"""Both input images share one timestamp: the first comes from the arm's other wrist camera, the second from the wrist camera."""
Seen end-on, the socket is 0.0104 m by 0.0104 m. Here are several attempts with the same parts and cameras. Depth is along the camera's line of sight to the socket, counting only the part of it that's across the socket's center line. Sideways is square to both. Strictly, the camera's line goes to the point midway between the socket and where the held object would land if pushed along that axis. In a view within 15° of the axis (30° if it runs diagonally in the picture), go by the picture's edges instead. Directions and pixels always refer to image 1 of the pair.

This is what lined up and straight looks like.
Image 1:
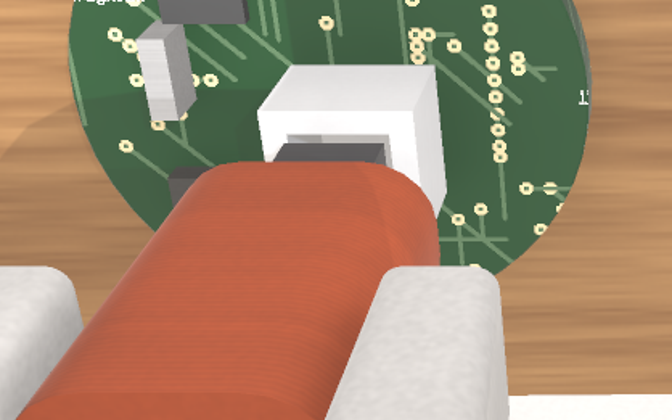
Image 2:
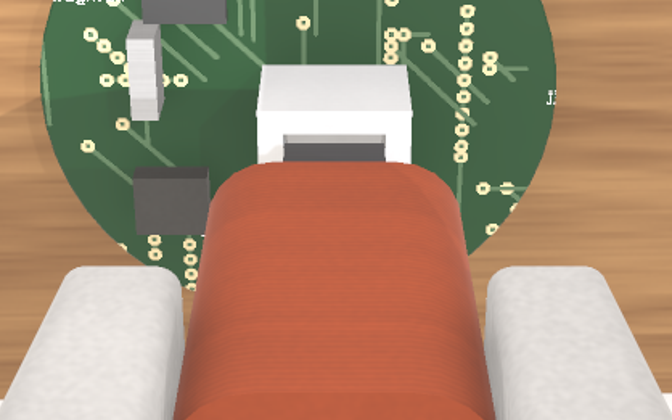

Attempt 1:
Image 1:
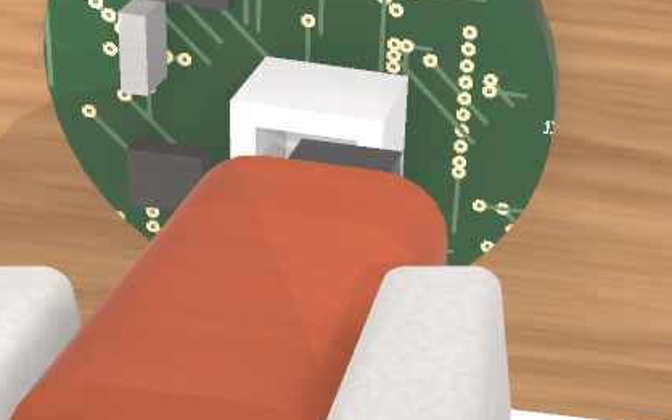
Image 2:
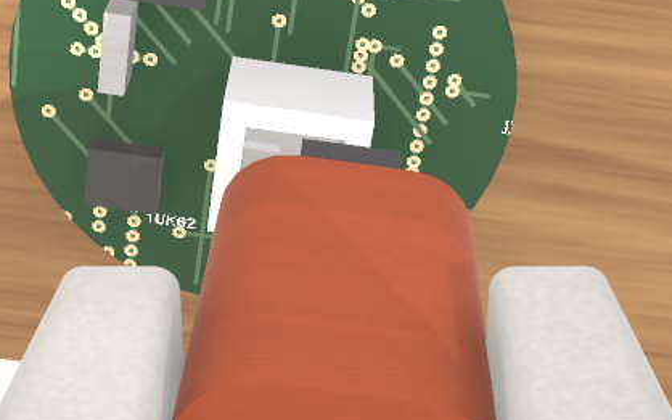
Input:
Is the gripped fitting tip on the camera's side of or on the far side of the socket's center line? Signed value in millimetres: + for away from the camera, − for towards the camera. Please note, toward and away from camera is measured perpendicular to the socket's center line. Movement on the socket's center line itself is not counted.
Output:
-3.9

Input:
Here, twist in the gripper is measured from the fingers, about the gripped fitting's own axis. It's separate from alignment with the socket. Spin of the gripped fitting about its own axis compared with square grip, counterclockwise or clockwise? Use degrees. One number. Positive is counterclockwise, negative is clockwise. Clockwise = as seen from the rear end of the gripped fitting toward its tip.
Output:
-8

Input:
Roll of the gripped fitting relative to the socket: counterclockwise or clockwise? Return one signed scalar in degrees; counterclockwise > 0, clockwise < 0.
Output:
+1

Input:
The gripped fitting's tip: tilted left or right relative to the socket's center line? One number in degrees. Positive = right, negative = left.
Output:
+1
